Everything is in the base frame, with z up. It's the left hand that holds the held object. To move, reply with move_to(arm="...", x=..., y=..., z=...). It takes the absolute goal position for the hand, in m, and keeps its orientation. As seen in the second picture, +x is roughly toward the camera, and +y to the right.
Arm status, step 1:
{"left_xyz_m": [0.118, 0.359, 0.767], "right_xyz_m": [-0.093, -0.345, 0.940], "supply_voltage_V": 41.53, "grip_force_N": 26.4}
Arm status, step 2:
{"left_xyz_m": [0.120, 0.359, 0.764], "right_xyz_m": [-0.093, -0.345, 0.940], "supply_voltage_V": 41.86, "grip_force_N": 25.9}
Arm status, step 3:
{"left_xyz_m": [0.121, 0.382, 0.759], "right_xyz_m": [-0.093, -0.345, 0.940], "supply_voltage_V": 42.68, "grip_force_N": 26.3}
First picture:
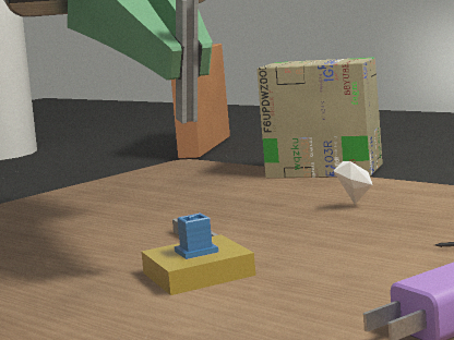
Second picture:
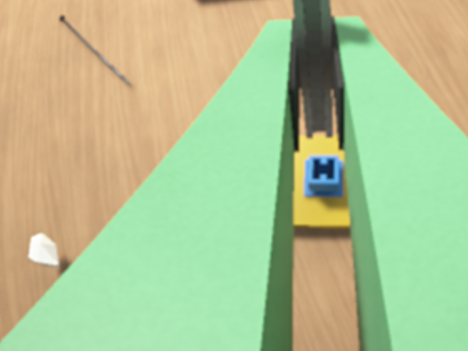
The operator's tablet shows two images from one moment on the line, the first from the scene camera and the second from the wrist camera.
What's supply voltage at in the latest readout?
42.68 V
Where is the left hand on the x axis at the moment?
0.121
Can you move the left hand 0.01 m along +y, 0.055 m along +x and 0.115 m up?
move_to(arm="left", x=0.176, y=0.392, z=0.874)
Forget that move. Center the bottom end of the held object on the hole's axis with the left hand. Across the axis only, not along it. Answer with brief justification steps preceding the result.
Now at [0.121, 0.382, 0.759]
Move by [0.000, 0.001, 0.000]
x: 0.121 + 0.000 = 0.121
y: 0.382 + 0.001 = 0.383
z: 0.759 + 0.000 = 0.759
So: move_to(arm="left", x=0.121, y=0.383, z=0.759)
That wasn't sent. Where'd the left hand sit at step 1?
[0.118, 0.359, 0.767]
